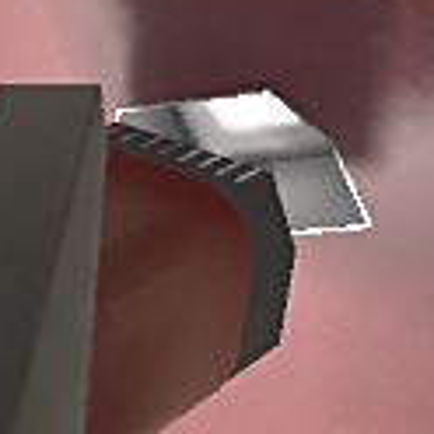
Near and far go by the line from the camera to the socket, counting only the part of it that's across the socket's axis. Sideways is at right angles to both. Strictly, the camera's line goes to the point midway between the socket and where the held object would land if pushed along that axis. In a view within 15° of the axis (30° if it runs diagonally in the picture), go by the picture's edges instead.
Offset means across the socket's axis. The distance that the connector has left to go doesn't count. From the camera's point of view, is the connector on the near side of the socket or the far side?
The near side.
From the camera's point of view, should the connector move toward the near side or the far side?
Toward the far side.
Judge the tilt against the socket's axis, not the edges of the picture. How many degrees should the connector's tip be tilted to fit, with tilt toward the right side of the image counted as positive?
-17.6°
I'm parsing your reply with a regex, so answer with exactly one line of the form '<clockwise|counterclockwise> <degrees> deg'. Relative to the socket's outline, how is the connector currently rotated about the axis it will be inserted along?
clockwise 23.3 deg
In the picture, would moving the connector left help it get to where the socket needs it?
No
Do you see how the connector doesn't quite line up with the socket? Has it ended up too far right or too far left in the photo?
It's ended up too far left.
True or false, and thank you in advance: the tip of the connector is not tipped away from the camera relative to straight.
False
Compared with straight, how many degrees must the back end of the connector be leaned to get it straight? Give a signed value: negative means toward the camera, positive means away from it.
+18.5°
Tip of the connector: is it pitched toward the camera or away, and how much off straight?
Away, 18.5°
